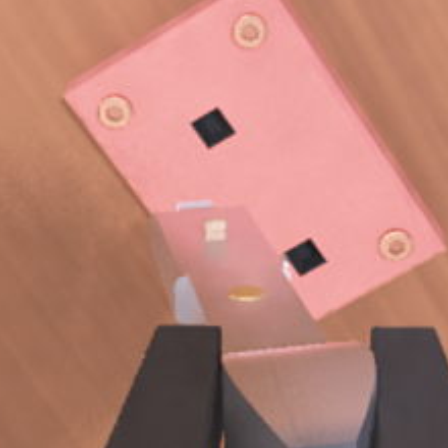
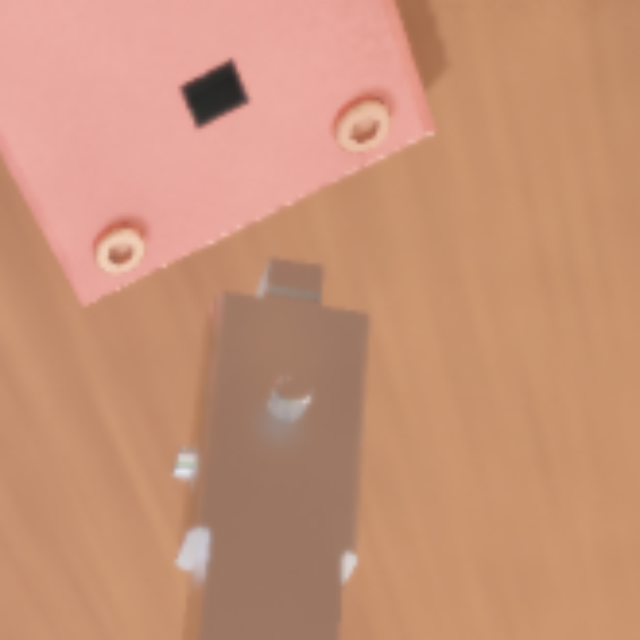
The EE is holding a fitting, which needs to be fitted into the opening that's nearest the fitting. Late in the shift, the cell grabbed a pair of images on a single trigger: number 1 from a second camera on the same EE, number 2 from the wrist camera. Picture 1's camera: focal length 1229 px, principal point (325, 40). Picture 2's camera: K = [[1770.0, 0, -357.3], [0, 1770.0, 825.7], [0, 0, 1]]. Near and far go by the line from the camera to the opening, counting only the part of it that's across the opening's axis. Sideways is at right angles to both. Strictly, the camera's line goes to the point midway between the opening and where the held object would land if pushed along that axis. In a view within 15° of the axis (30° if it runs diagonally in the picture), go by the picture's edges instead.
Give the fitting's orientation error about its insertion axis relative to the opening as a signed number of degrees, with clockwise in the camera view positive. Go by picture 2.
33.1°

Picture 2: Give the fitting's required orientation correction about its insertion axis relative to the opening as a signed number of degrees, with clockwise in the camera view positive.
-33.1°

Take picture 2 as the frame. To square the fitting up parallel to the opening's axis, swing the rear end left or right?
right

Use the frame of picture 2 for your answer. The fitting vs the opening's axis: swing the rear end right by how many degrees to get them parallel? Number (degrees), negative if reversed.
17.4

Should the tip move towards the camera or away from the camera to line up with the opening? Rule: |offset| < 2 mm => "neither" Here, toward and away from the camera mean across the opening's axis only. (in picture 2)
neither

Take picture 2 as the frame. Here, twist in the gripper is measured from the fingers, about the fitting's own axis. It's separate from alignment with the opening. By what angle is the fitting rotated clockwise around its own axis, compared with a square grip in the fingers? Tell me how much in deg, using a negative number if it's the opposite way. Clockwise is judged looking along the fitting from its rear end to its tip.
-1.1

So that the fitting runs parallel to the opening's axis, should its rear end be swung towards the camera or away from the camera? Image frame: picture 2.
towards

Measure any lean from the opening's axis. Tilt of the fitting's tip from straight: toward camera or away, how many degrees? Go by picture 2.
Toward, 1.6°
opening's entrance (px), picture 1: (213, 128)
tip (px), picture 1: (194, 217)
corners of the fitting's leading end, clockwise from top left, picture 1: (177, 202), (210, 199), (211, 232), (177, 235)
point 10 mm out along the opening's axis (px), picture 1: (206, 157)
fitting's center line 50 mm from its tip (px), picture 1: (281, 391)
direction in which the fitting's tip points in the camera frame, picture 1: [-0.24, -0.14, 0.96]
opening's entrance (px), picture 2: (214, 94)
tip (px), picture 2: (288, 279)
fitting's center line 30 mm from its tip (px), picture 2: (262, 591)
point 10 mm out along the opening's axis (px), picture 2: (240, 158)
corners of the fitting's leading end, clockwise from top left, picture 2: (269, 256), (324, 264), (307, 303), (254, 295)
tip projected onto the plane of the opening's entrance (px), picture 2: (214, 94)
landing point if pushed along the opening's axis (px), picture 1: (213, 128)

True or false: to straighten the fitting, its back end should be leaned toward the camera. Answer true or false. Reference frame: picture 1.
false

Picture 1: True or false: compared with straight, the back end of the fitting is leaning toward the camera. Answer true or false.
true

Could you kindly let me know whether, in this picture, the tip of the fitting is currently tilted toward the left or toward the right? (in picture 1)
The tip is tilted toward the left.
